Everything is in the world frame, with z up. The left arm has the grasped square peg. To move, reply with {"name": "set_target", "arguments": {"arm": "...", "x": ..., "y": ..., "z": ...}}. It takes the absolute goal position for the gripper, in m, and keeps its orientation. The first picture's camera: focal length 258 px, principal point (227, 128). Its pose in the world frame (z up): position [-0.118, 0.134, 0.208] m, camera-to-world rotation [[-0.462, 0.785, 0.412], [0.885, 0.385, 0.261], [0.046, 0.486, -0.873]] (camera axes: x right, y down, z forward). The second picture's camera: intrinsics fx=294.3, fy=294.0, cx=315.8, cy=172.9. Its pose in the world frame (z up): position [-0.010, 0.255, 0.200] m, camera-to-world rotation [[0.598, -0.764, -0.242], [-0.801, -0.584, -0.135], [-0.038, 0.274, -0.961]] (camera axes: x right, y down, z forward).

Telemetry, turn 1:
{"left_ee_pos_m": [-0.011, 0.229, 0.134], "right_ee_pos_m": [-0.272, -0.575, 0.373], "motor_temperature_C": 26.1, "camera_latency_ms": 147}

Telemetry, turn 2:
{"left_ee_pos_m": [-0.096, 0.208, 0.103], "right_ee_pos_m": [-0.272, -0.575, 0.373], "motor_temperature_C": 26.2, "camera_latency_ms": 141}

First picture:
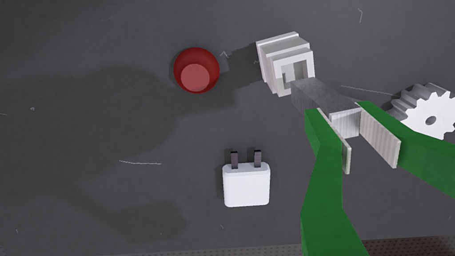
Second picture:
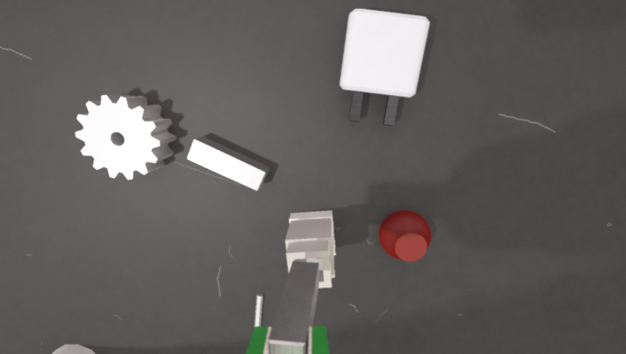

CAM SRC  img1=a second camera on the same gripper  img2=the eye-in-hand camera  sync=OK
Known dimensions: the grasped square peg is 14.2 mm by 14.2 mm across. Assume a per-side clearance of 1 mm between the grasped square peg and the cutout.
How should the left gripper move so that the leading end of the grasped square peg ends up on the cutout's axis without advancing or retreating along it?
{"name": "set_target", "arguments": {"arm": "left", "x": -0.100, "y": 0.204, "z": 0.103}}

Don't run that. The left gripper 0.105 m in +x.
{"name": "set_target", "arguments": {"arm": "left", "x": 0.009, "y": 0.208, "z": 0.103}}
